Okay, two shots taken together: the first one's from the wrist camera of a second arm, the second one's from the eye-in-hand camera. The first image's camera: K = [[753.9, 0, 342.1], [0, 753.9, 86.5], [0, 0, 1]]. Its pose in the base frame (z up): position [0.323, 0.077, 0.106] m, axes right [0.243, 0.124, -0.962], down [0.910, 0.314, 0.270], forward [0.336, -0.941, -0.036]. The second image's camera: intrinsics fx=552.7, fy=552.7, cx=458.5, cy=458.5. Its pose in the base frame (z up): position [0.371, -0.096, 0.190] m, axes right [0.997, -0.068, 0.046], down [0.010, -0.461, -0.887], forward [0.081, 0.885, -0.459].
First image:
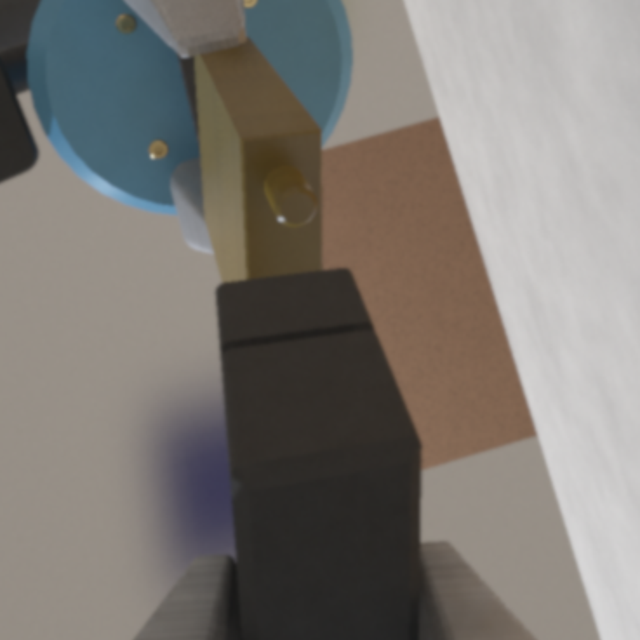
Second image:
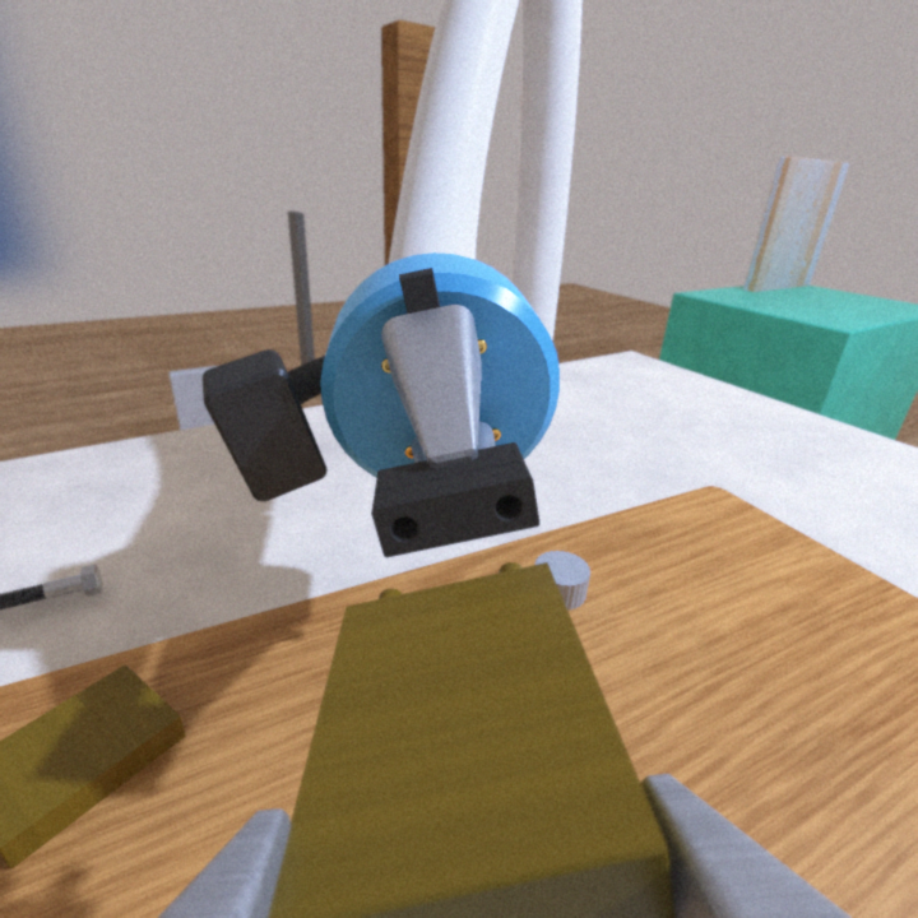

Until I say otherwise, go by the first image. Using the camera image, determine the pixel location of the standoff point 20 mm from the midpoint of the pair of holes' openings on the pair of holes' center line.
x=270, y=324
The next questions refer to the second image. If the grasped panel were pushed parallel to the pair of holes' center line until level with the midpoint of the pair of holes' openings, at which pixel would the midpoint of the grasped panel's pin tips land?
x=446, y=535
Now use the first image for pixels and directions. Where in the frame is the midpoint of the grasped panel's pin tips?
x=299, y=297
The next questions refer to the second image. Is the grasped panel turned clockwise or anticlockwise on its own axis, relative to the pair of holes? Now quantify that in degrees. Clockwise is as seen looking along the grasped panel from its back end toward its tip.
anticlockwise, 1°
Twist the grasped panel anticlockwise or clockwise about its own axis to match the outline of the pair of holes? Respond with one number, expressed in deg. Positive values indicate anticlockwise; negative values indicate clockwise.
-1
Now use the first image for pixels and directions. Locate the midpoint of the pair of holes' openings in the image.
x=292, y=437
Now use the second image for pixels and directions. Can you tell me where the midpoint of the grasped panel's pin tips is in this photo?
x=451, y=585
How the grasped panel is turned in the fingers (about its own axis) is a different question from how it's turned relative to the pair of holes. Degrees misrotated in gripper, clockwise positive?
-9°
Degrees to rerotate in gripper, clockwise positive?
+9°
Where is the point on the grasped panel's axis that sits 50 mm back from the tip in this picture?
x=466, y=802
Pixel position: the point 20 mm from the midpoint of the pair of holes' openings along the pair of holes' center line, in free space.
x=463, y=566
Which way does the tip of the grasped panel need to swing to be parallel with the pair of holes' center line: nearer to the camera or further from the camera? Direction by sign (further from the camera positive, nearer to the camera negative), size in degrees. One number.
-5
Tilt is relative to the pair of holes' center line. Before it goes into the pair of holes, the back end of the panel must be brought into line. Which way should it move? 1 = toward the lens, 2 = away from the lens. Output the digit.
2
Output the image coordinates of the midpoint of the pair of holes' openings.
x=457, y=518
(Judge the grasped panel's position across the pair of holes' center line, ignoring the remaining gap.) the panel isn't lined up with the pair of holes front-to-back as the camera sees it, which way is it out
back, away from the camera
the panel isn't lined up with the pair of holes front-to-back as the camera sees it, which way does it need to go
forward, toward the camera
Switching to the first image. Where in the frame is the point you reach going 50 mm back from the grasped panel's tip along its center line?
x=236, y=154
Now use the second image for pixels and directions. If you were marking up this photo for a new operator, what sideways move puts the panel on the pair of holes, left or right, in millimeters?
Right, 3.0 mm
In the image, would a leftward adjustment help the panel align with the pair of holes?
No
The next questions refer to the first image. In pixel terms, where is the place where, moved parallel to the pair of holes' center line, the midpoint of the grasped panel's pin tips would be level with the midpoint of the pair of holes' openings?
x=328, y=404
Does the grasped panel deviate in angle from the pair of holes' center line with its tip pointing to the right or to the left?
right
